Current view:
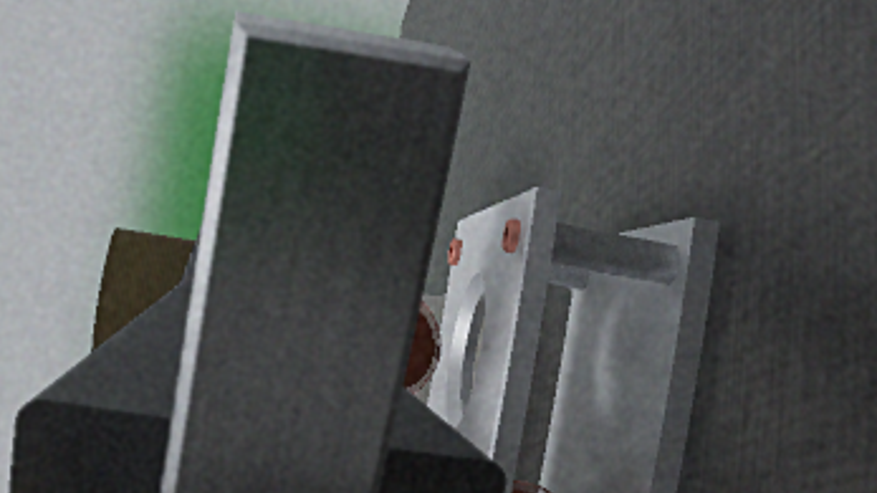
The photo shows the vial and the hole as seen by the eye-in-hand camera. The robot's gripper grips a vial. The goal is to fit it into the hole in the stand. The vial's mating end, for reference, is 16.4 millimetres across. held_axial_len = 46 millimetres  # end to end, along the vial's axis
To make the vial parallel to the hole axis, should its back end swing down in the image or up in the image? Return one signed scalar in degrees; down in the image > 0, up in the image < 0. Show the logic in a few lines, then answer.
Tip at (438, 353)
30 mm back along its center line: (220, 318)
If it were straight, that would be at (221, 316)
The difference has a component of 2.6 px down in the image
At about 7.44 px/mm, that's 2.6 / 7.44 = 0.3 mm
Its back end leans asin(0.3 / 30) = 1° that way, so its tip points up in the image
So: -1
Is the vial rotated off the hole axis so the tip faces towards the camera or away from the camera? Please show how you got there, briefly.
If it were straight, the vial would be seen about 80° from end-on
It's seen about 79° from end-on
Its back end leans 80 - 79 = 1° towards the camera, so its tip points away from the camera
So: Away
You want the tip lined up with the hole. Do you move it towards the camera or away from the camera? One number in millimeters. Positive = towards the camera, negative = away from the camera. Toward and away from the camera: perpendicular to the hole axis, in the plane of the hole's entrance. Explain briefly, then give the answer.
Tip at (438, 353), hole at (464, 350)
Gap along the axis ≈ 3.3 mm
Pushed straight in, it lands at (461, 357)
Its miss has a component of 1.6 px away from the camera
Scale that way ≈ 1.37 px/mm
Offset = 1.6 / 1.37 = 1.2 mm
So: 1.2
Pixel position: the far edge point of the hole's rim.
(453, 349)
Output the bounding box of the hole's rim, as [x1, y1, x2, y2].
[449, 287, 481, 415]
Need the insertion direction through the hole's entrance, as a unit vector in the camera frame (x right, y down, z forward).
[0.99, 0.17, -0.02]
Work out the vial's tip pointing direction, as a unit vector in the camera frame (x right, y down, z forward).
[0.99, 0.16, 0.01]
